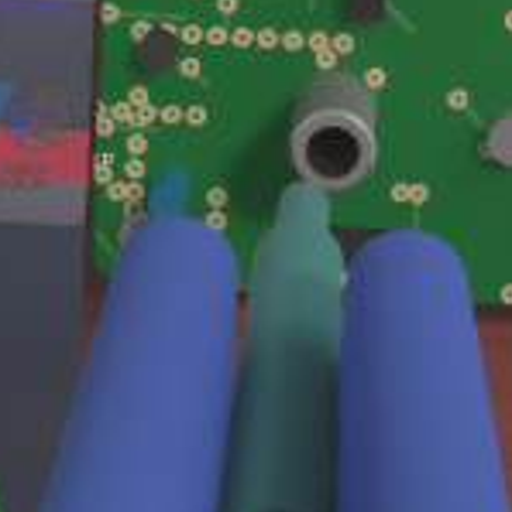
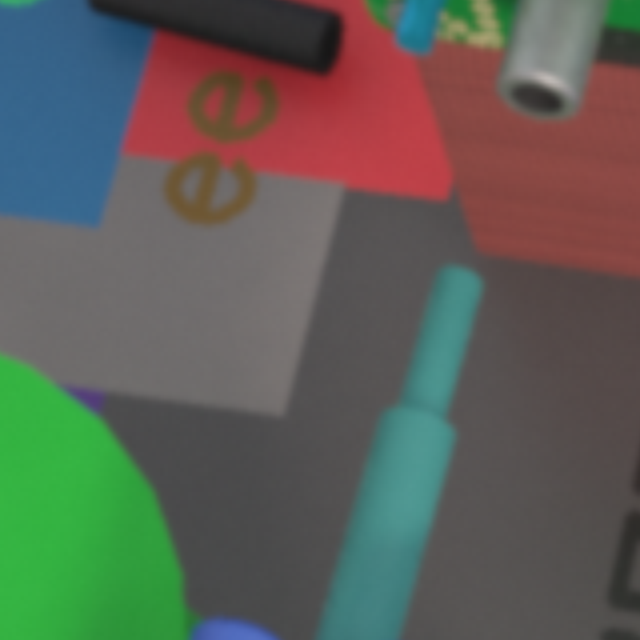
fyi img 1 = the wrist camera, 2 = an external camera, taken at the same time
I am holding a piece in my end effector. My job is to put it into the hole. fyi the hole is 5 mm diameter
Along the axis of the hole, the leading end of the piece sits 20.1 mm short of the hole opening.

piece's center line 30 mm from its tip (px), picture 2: (377, 568)

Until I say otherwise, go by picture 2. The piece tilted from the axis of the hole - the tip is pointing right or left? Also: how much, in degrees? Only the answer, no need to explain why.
0°
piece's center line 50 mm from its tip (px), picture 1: (283, 431)
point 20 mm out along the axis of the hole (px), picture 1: (331, 214)
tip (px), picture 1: (303, 205)
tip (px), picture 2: (459, 278)
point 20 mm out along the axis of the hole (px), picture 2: (486, 284)
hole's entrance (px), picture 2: (537, 99)
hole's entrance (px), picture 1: (332, 152)
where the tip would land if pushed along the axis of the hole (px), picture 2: (511, 92)
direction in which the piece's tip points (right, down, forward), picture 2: [0.20, -0.92, 0.35]
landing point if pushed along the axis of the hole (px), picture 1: (307, 144)
